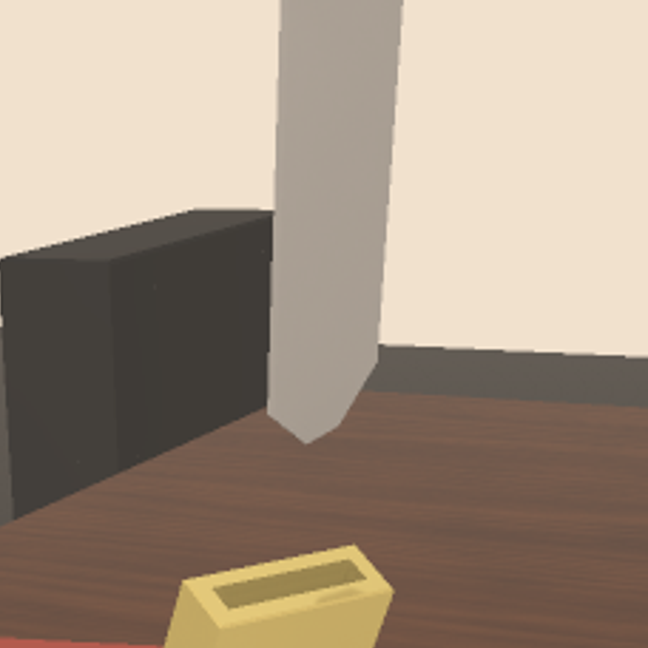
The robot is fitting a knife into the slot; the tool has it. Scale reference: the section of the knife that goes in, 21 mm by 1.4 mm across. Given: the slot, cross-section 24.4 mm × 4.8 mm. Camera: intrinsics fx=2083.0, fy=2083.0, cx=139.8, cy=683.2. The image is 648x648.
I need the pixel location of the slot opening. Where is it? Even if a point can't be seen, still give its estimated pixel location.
(290, 583)
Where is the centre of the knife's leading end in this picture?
(320, 434)
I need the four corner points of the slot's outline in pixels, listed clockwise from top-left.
(211, 587), (349, 558), (367, 579), (228, 609)
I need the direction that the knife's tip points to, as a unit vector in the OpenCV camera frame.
[0.01, 0.75, 0.66]
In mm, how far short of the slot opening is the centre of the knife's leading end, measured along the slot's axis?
16.8 mm
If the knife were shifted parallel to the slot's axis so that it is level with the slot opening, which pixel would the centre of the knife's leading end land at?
(292, 524)
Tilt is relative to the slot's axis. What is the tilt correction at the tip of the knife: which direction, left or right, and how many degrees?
Left, 12°
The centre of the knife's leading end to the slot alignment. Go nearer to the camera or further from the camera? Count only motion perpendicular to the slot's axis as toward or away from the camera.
nearer
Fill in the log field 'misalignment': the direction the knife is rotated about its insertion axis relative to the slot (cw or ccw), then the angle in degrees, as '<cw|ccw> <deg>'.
ccw 13
